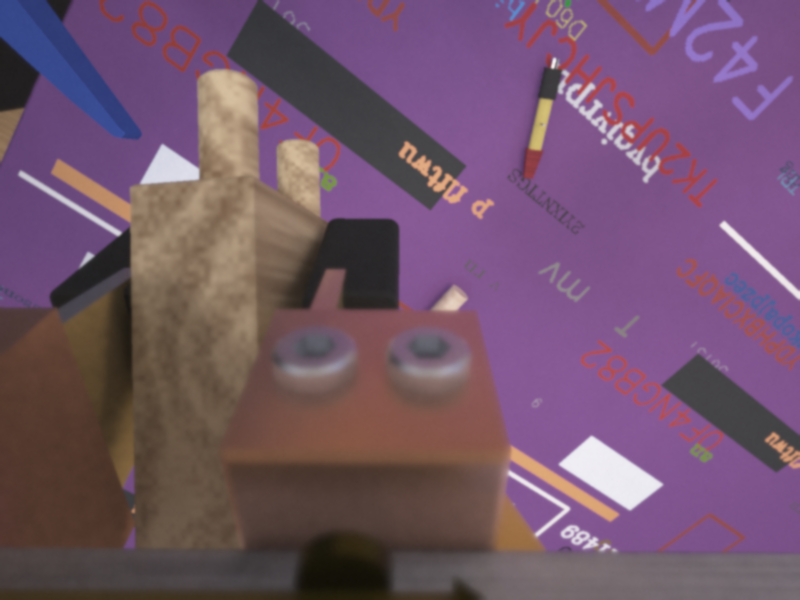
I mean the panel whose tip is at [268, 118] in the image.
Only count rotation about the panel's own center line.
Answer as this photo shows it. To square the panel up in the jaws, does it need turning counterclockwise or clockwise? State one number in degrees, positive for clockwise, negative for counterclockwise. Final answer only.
9
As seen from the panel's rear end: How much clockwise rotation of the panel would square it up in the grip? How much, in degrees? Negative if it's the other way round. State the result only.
9
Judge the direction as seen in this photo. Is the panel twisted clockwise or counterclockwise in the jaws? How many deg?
9° counterclockwise
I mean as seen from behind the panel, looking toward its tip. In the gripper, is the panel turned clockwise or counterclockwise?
counterclockwise
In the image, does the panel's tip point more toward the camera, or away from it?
away
